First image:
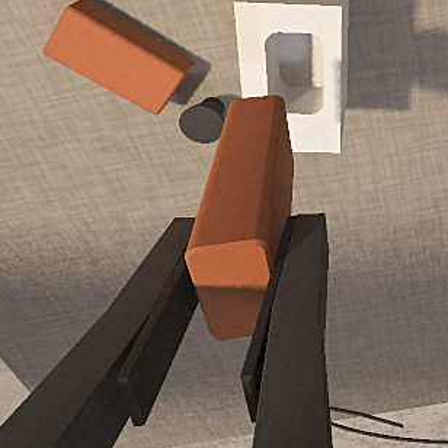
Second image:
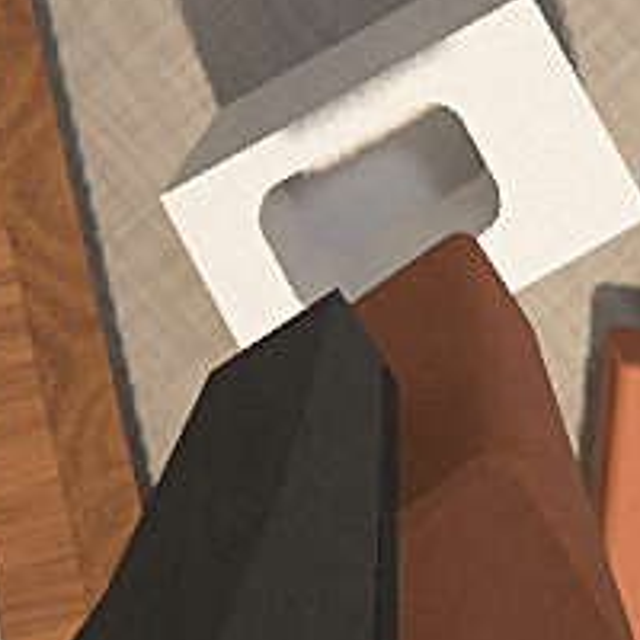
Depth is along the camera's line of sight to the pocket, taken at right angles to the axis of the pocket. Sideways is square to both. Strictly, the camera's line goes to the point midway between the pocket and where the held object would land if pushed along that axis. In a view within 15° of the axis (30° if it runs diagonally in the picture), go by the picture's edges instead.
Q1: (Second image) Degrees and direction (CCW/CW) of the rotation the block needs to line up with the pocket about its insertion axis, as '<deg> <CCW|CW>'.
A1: 5 CW
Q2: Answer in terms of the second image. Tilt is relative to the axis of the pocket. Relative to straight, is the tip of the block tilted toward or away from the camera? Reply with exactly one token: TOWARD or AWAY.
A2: AWAY
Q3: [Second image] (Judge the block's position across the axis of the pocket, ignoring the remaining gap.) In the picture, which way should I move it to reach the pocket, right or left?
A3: left
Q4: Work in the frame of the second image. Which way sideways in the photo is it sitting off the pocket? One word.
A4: right
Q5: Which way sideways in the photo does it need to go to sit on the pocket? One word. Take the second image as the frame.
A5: left
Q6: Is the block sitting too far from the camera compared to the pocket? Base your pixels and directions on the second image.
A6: Yes
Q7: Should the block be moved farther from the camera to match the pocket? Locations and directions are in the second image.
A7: No
